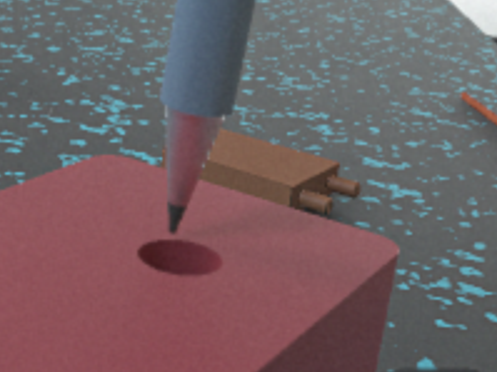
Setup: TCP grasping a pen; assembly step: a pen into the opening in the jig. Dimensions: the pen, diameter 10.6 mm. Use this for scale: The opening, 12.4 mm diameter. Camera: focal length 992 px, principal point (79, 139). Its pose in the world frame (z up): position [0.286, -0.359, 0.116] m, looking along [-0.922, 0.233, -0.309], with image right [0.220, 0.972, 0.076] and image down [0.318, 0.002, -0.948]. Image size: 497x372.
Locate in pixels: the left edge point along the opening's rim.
(137, 251)
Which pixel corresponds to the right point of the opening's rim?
(222, 262)
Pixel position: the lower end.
(172, 232)
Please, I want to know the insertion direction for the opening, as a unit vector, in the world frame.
[0.00, 0.00, -1.00]
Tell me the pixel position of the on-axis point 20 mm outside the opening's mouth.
(195, 124)
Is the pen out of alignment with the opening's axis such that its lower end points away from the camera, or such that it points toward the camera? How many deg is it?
Away, 2°
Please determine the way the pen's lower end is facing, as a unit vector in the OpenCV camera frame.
[-0.14, 0.93, 0.35]
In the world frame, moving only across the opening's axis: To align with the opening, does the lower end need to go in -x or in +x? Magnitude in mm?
+x, 6.3 mm
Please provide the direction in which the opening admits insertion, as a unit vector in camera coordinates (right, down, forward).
[-0.08, 0.95, 0.31]
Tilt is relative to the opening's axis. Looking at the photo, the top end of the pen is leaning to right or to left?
right
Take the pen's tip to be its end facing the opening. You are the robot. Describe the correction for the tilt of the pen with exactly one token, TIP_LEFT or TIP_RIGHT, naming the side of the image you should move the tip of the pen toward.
TIP_RIGHT
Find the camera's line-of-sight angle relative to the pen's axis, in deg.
65°
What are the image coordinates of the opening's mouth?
(180, 256)
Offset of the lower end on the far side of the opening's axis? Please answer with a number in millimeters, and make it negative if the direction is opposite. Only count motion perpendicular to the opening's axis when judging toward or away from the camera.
6.2
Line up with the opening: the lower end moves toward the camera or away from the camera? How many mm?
Toward, 6.2 mm
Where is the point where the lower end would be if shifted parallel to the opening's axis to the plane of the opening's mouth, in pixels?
(171, 238)
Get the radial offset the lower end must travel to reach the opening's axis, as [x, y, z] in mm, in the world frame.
[6.3, -0.7, 0.0]
